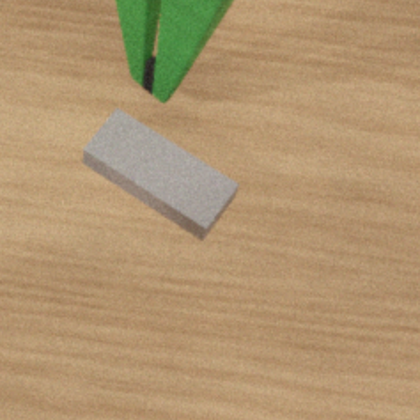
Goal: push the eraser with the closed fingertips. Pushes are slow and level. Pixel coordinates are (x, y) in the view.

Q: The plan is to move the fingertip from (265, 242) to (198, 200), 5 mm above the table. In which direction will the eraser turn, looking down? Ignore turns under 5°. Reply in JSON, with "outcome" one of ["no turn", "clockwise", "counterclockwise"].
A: {"outcome": "no turn"}

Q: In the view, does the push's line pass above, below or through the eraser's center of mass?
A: Through it
